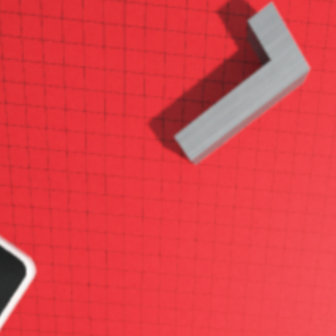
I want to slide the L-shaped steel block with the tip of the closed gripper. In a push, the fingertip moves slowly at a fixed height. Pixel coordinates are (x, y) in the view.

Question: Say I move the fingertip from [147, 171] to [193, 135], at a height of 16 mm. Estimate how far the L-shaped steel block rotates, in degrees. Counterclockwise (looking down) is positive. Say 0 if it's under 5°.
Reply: 0
